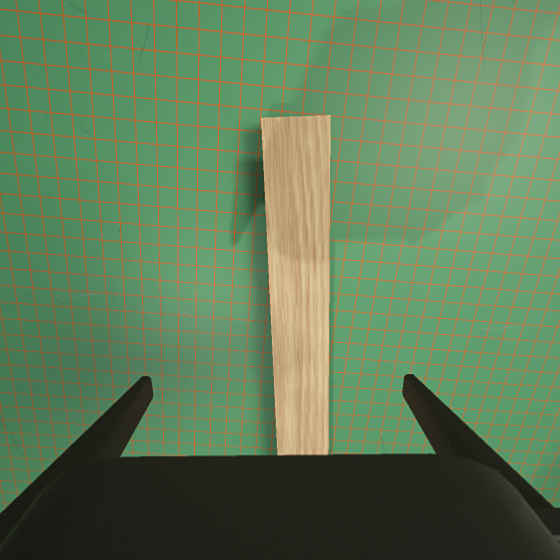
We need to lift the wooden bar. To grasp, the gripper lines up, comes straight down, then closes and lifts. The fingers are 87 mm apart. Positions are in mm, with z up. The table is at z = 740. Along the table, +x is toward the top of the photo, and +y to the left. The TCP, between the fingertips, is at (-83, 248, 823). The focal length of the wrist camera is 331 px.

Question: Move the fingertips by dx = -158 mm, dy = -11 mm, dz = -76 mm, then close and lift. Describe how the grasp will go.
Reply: It's held firmly, and lifts cleanly.

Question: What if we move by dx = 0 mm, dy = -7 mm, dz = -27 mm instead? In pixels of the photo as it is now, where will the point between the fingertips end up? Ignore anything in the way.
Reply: (293, 347)

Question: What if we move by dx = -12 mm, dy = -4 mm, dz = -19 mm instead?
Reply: (288, 383)
